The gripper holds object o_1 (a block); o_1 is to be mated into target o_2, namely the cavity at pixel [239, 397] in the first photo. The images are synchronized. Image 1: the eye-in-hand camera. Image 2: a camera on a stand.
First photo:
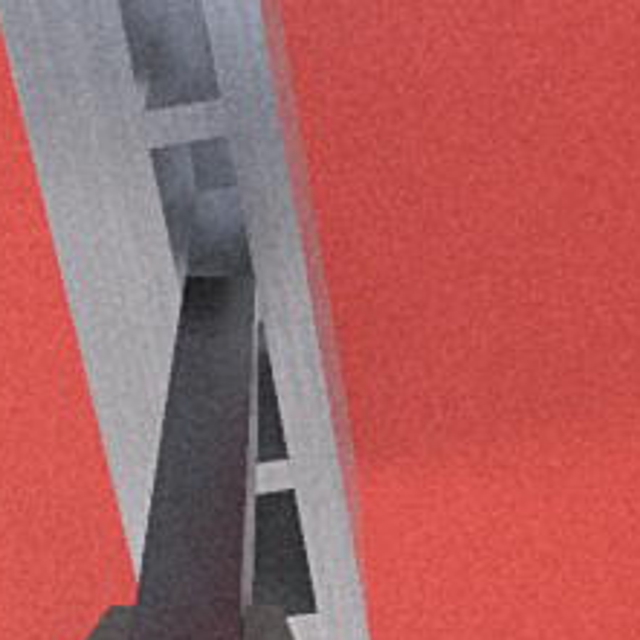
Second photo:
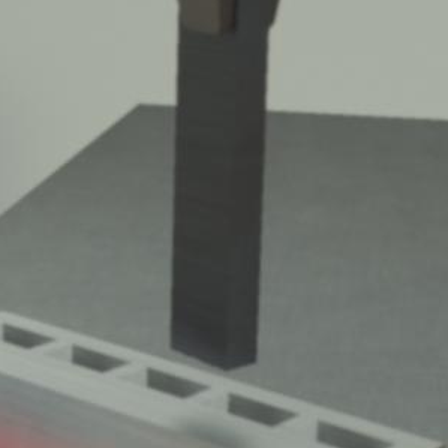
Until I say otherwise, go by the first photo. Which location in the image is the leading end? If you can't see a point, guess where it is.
(222, 348)
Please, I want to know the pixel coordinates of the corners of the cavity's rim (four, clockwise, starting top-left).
(188, 333), (263, 320), (289, 458), (217, 470)
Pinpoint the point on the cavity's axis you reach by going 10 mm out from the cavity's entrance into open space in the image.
(237, 432)
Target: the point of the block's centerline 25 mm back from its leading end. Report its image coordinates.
(214, 442)
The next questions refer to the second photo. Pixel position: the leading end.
(212, 357)
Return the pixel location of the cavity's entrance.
(249, 409)
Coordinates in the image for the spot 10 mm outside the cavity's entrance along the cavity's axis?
(251, 358)
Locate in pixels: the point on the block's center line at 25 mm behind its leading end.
(216, 230)
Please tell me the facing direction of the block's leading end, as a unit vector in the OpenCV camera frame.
[-0.05, 0.98, 0.19]
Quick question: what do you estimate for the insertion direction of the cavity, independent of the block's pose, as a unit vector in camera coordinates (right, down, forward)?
[-0.05, 0.98, 0.19]
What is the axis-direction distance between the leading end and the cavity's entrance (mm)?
8
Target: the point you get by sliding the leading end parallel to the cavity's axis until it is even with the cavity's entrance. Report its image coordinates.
(211, 397)
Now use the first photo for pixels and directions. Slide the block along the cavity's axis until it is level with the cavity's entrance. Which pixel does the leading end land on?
(224, 321)
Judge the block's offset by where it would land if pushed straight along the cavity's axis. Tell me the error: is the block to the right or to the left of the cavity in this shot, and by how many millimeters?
To the left, 2 millimeters
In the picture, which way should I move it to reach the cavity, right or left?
right
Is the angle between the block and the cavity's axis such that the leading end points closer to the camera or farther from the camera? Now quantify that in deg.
0°
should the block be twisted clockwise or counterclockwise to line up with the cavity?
counterclockwise
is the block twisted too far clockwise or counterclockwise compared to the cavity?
clockwise
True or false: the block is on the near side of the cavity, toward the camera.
True
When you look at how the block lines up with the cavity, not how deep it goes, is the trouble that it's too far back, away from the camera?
No
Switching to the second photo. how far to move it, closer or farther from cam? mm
closer, 6 mm
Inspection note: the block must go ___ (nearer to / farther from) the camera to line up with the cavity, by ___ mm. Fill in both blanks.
Nearer to, 6 mm
